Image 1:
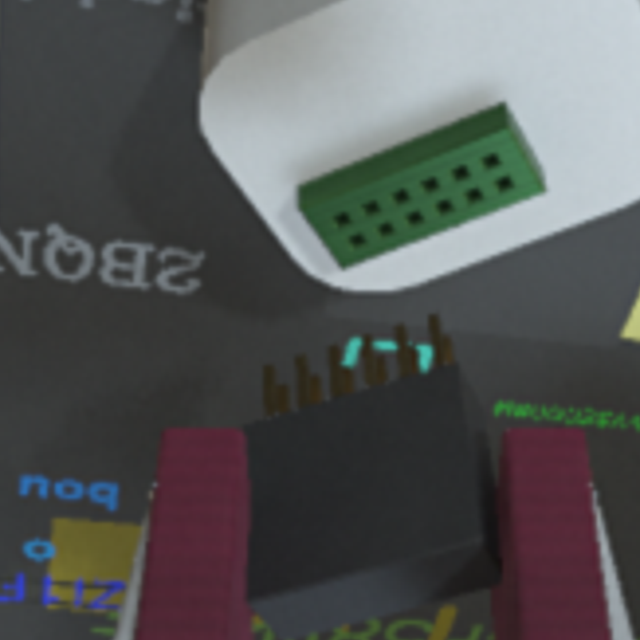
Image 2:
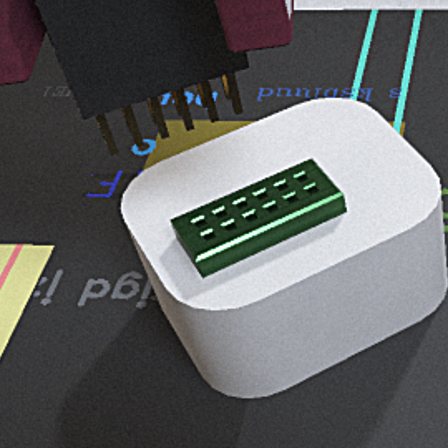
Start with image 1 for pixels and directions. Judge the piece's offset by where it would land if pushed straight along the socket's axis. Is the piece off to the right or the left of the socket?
It's off to the left.
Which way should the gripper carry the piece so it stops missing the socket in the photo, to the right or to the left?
It should carry it to the right.
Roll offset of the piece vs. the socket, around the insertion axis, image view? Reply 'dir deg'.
cw 5
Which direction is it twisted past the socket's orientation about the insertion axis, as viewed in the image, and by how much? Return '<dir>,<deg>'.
clockwise,5
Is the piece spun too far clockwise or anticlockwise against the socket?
clockwise
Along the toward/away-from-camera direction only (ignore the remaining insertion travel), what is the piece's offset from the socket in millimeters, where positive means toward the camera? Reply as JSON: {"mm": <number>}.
{"mm": -2.8}
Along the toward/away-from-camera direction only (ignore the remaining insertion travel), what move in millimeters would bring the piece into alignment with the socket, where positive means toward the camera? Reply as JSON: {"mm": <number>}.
{"mm": 2.8}
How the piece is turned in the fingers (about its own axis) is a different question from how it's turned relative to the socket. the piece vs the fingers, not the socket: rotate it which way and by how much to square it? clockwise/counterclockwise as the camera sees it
clockwise, 21°
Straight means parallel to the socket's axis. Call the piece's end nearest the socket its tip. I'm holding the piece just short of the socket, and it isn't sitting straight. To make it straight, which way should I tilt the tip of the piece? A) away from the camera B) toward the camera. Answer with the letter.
A
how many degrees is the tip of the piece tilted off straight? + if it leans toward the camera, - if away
+3°
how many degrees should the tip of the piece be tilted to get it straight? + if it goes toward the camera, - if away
-3°
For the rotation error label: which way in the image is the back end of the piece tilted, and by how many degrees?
Right, 2°
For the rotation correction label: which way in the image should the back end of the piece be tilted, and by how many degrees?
Left, 2°
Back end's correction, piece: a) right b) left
b
